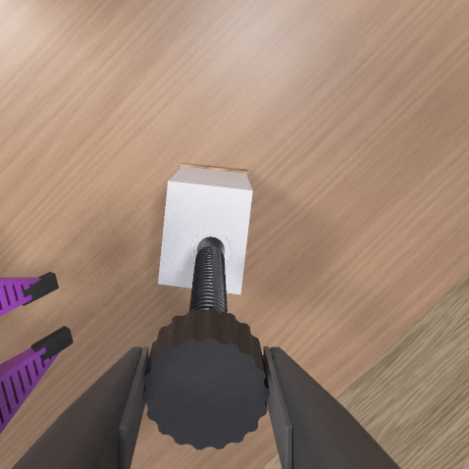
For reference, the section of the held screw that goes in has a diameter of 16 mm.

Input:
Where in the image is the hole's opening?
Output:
[210, 250]

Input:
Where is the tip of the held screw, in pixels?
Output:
[210, 259]

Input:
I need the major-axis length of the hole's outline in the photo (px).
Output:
28 px

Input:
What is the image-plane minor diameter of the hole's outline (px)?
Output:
27 px

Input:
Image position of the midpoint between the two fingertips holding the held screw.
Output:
[206, 367]

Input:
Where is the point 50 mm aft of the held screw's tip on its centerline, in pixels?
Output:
[207, 319]

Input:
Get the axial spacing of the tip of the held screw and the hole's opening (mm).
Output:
19.8 mm

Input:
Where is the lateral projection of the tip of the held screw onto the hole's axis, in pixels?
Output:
[209, 264]

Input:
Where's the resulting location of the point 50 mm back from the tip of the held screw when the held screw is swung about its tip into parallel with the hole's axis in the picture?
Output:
[204, 309]

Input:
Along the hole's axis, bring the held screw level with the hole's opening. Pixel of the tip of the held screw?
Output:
[211, 245]

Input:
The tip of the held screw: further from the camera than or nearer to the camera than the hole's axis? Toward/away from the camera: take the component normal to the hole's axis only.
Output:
nearer

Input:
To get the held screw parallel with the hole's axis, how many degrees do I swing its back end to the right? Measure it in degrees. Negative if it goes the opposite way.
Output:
-2.3

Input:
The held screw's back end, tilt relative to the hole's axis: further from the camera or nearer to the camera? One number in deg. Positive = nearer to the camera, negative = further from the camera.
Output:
-4.9

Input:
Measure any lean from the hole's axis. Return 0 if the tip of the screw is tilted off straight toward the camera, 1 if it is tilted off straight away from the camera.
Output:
0
